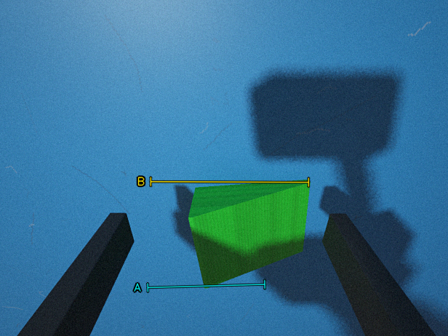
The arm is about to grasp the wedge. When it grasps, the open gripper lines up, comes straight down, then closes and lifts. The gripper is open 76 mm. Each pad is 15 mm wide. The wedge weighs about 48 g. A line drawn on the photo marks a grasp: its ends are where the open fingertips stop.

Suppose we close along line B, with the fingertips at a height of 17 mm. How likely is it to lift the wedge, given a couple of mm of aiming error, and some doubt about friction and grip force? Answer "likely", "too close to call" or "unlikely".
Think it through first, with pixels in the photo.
Open fingertips: (150, 181) and (308, 182)
Way in: clear.
Between the pads: nothing. They close 5 mm to the side of it.
Answer: unlikely
